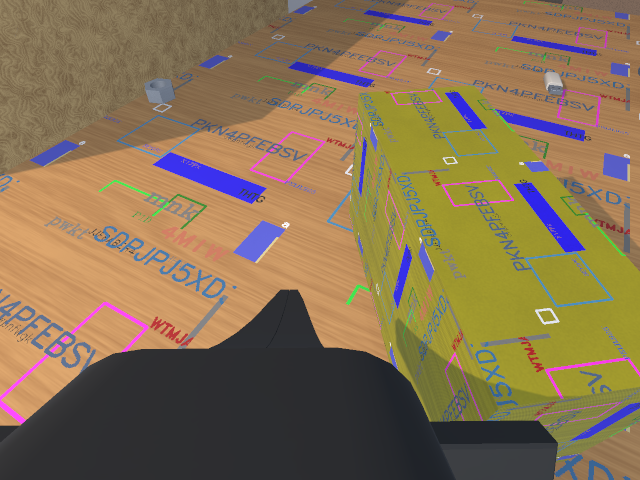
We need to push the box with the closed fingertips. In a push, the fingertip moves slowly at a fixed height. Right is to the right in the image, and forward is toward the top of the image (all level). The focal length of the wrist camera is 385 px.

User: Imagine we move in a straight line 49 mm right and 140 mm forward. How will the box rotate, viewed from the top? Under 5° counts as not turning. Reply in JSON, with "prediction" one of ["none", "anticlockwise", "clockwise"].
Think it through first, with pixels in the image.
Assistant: The push goes from (289, 303) to (381, 113).
In the image, it goes mostly up.
The center of mass is at (452, 258). Projected to the push's height, it's at (465, 225).
The push's line passes left of the center of mass.
Pushing up, left of the center of mass, turns it clockwise.
Answer: {"prediction": "clockwise"}
